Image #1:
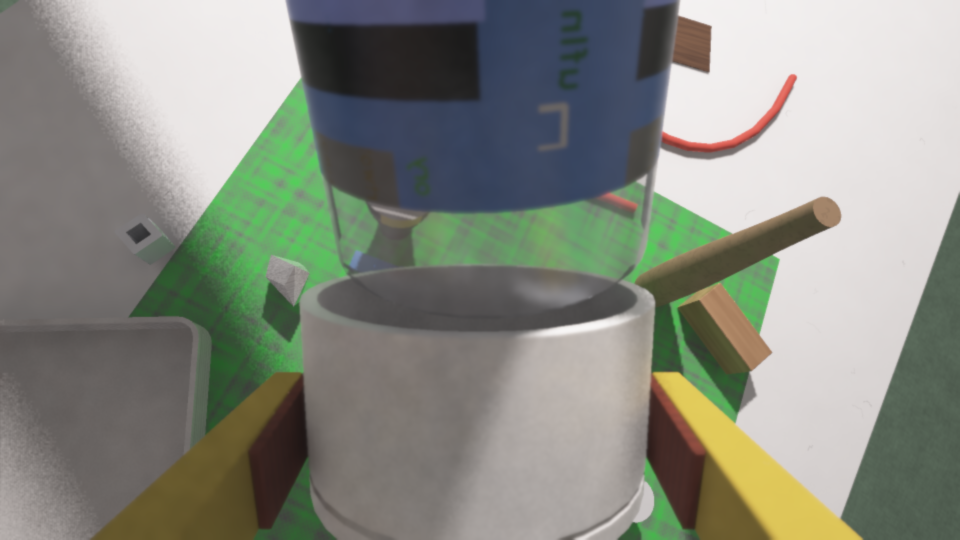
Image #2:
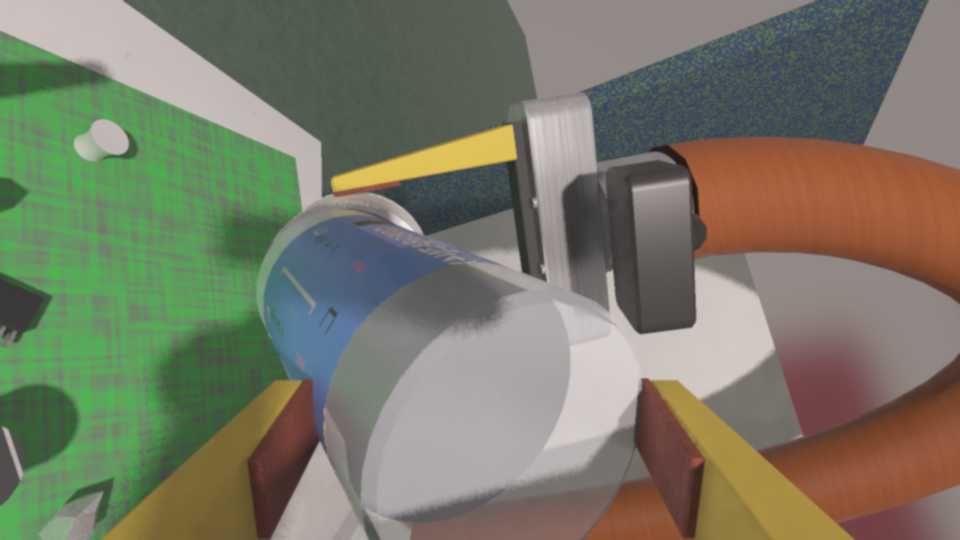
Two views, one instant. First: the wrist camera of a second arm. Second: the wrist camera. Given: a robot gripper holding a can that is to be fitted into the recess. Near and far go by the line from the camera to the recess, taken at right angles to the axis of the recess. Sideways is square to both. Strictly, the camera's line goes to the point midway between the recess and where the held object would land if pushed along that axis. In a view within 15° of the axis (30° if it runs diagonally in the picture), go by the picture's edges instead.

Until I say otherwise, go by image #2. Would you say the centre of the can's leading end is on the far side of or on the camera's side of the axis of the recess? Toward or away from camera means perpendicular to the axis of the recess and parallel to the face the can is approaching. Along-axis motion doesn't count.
camera's side
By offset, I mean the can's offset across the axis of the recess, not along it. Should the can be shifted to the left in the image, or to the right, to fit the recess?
It should be shifted to the right.
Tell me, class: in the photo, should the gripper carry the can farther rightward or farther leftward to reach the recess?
It should carry it farther rightward.
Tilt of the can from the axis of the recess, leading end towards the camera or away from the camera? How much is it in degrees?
away, 9 degrees
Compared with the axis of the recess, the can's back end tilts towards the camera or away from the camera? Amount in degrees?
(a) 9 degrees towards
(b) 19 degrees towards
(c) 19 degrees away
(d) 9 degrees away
a
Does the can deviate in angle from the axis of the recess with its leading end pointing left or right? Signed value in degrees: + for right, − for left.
-19
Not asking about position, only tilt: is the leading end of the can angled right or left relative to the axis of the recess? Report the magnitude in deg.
left, 19 degrees
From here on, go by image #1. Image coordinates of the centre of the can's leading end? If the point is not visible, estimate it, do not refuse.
(490, 237)
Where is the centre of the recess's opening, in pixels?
(477, 289)
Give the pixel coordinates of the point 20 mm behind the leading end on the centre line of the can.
(487, 146)
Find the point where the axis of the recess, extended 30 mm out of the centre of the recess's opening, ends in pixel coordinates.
(477, 147)
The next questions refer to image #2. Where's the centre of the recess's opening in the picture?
(350, 285)
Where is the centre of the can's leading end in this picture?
(340, 287)
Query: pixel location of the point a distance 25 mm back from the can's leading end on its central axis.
(358, 303)
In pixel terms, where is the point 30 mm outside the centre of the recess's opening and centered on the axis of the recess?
(343, 307)
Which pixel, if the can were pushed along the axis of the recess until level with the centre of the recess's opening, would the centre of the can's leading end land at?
(343, 280)
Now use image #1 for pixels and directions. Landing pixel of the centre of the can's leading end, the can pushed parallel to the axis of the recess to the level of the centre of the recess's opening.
(490, 287)
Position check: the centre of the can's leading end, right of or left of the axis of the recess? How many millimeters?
right, 3 mm
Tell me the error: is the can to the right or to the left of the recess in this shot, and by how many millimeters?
To the right, 3 millimeters
